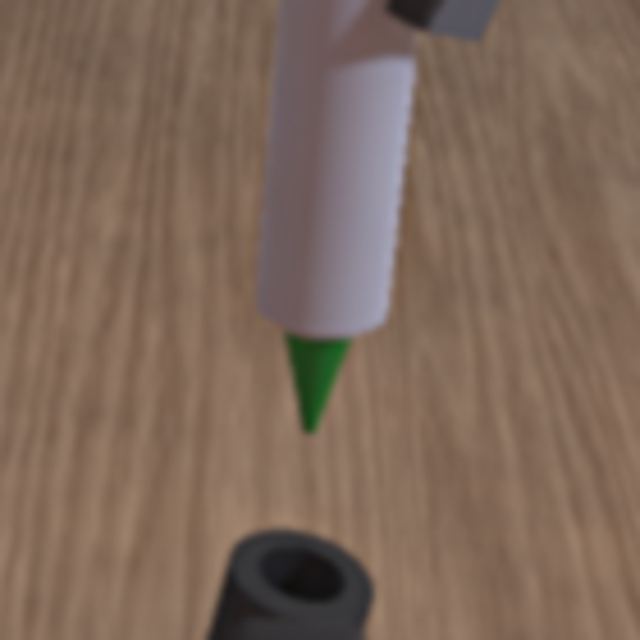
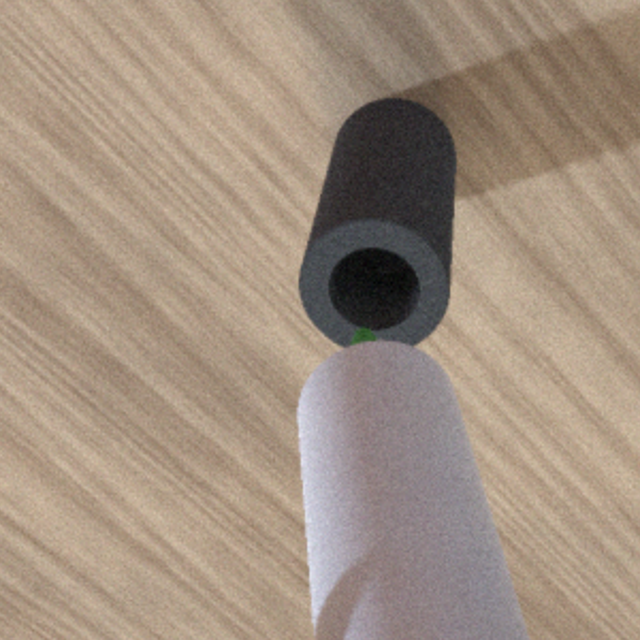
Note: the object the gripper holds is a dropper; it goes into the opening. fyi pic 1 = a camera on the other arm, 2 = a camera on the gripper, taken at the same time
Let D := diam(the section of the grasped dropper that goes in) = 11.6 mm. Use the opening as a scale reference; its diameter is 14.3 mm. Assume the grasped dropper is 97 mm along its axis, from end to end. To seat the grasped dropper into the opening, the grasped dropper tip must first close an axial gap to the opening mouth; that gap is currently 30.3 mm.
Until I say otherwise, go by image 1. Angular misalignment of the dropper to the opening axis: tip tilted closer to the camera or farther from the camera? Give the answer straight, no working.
closer
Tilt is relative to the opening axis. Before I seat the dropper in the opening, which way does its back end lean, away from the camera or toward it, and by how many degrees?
Away from the camera, by 2 degrees.
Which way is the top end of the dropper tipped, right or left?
It's tipped left.
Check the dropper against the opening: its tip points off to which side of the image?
Right
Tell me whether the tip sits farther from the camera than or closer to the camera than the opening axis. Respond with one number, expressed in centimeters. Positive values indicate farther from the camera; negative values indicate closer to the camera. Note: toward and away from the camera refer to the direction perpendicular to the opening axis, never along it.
-0.7
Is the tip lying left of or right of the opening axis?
left
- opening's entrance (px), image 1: (302, 573)
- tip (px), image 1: (308, 430)
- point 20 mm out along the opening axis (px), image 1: (333, 472)
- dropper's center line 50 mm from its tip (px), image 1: (339, 112)
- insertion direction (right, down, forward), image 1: [-0.16, 0.84, 0.52]
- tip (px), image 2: (363, 335)
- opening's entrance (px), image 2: (374, 289)
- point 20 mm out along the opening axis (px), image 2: (364, 354)
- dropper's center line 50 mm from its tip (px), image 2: (405, 561)
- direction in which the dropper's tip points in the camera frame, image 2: [-0.12, -0.54, 0.84]
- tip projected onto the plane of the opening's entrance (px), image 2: (379, 238)
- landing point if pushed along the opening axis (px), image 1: (262, 588)
